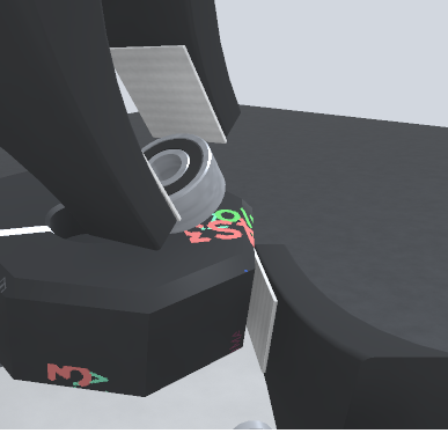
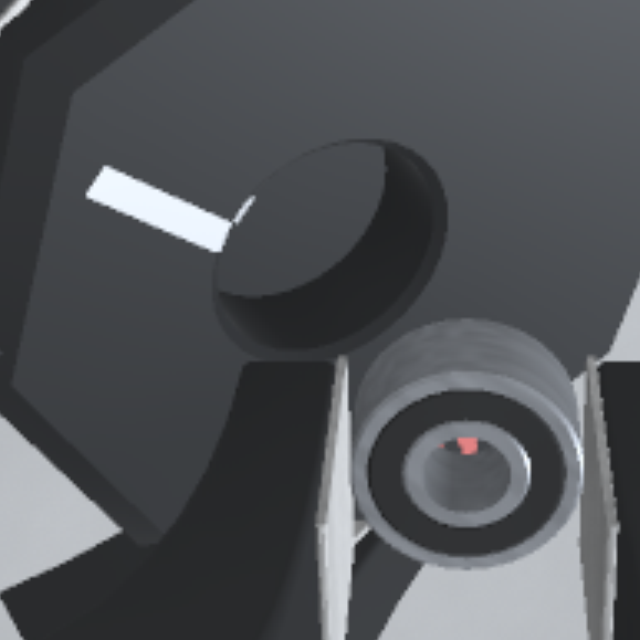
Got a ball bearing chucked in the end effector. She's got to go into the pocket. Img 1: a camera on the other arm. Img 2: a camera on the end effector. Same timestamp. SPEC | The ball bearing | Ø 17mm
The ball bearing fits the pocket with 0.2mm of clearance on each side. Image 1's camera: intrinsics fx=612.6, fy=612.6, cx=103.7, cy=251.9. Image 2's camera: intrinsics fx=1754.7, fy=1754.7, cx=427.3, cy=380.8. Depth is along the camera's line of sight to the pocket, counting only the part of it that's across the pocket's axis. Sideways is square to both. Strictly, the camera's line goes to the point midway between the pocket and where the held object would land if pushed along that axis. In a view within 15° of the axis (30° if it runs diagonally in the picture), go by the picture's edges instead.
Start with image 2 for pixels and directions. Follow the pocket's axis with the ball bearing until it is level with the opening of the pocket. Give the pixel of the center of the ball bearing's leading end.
[428, 374]
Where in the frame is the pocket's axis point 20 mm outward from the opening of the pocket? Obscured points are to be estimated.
[476, 420]
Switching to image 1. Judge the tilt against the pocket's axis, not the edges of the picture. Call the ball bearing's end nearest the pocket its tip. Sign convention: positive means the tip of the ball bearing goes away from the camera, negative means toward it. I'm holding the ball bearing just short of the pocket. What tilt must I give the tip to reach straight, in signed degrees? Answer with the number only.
-20
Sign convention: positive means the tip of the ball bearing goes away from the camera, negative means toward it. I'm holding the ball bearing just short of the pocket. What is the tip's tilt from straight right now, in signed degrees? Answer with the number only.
20
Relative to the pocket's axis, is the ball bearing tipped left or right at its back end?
Left
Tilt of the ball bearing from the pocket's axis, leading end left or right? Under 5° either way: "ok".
Right
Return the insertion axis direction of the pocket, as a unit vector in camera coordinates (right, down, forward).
[-0.01, 0.85, 0.52]
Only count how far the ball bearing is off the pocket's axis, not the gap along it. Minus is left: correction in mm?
-16.4 mm
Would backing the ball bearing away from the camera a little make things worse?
No
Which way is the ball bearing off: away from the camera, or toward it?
toward
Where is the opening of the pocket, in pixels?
[93, 218]
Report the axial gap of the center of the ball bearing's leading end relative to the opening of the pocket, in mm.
5.8
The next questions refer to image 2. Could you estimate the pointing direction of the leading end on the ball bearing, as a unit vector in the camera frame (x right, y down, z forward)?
[0.02, -0.49, 0.87]
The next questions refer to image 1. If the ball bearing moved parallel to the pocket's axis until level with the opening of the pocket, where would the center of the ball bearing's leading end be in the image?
[178, 224]
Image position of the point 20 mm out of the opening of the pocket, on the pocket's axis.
[93, 118]
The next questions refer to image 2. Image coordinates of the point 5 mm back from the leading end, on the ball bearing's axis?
[466, 452]
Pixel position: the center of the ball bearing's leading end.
[466, 417]
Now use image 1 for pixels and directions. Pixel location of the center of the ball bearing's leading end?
[181, 197]
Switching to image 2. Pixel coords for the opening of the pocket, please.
[333, 256]
